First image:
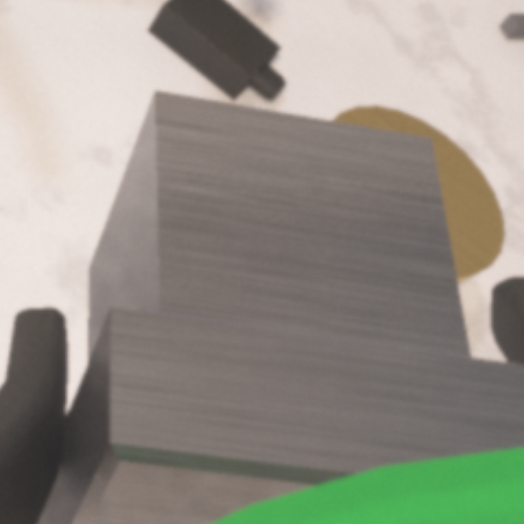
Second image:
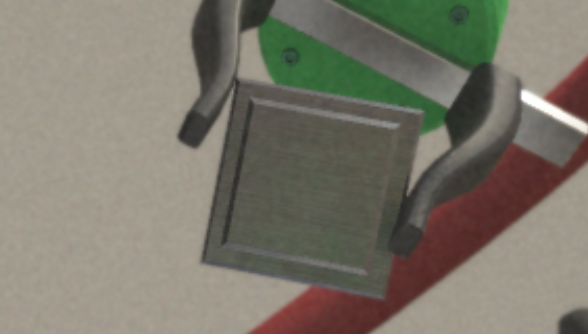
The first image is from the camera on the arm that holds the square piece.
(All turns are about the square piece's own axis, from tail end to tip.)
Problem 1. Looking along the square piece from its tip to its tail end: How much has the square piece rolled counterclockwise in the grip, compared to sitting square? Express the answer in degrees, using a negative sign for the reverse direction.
+17

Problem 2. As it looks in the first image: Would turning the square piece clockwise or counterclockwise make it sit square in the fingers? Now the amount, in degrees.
Counterclockwise, 17 degrees

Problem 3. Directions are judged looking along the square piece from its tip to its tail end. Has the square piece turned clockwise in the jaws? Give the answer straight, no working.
No
